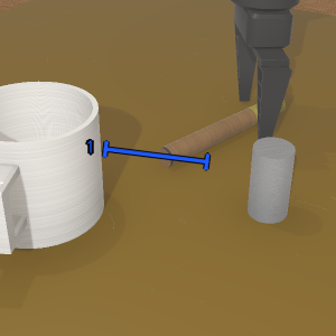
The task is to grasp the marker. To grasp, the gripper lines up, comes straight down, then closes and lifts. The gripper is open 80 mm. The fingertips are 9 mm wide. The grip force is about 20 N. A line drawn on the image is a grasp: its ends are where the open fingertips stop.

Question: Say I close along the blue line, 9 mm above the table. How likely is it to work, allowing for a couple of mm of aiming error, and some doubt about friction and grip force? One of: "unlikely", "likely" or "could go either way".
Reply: unlikely
